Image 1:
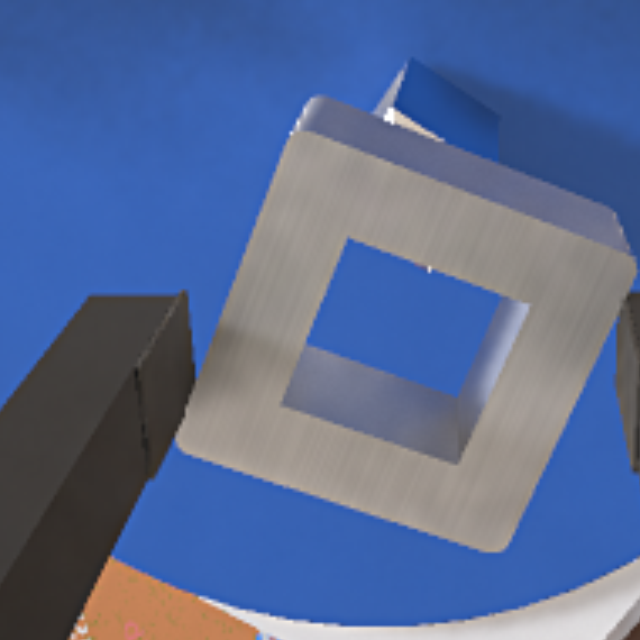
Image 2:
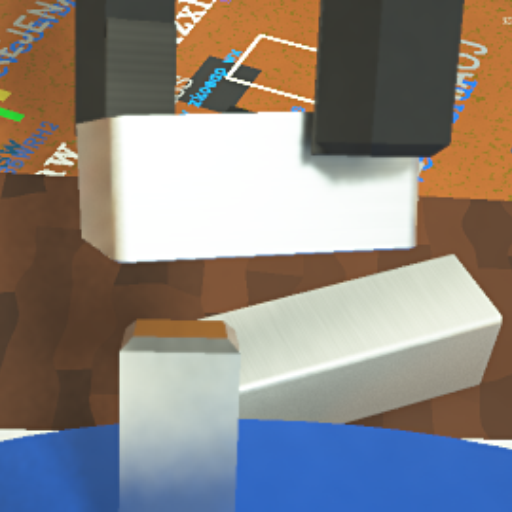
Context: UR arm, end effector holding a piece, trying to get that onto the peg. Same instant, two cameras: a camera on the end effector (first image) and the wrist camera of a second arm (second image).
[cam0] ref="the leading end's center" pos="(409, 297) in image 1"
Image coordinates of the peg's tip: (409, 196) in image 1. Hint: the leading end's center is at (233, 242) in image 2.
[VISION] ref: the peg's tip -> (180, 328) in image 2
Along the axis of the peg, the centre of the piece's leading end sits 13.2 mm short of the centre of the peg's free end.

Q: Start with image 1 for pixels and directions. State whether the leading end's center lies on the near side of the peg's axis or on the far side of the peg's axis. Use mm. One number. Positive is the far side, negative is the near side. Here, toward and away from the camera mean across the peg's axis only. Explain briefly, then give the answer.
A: Image 1: leading end at (409, 297), peg at (409, 196)
Image 2: leading end at (233, 242), peg at (180, 328)
Let g be the gap along the axis, d the offset away from image 1's camera, and s the offset to the right in image 1
s ≈ 3.2 mm
In image 1 it looks 13.9 mm out along the axis: 0.32 g + 0.95 d - 0.03 s = 13.9
In image 2 it looks 14.2 mm out along the axis: 0.98 g + 0.07 d + 0.18 s = 14.2
Solving: g = 13.2 mm, d = 10.3 mm
Answer: 10.3
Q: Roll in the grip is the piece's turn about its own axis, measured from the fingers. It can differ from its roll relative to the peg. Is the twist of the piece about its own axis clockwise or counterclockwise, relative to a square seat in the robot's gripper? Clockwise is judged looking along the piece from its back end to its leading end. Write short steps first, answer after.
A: Across its leading end, its midline runs from (254, 240) to (557, 351)
Square in the fingers, that would run from (245, 300) to (570, 294)
So it's rolled about 23° clockwise
Answer: clockwise
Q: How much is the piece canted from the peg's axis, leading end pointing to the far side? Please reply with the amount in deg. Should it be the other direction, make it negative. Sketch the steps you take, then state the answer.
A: If it were straight, the piece would be seen about 24° from end-on
It's seen about 22° from end-on
Its back end leans 24 - 22 = 2° to the near side, so its leading end points to the far side
Answer: 2
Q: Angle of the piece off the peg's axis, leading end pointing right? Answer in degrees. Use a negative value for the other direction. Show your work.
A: Leading end at (409, 297)
10 mm back along its center line: (407, 324)
If it were straight, that would be at (404, 326)
The difference has a component of 2.9 px right
At about 7.49 px/mm, that's 2.9 / 7.49 = 0.4 mm
Its back end leans asin(0.4 / 10) = 2° that way, so its leading end points left
Answer: -2
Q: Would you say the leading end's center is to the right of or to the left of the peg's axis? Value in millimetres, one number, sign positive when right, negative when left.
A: 3.2
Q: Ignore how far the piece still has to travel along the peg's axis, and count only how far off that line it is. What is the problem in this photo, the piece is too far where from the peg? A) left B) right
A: B
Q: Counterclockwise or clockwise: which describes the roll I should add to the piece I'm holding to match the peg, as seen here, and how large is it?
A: Clockwise, 12°.
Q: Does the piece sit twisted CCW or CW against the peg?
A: It sits twisted 12° CCW.
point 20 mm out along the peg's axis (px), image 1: (397, 243)
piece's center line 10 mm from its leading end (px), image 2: (232, 180)
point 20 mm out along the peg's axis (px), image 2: (183, 203)
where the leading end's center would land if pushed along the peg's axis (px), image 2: (230, 321)
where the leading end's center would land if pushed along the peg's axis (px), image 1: (416, 263)
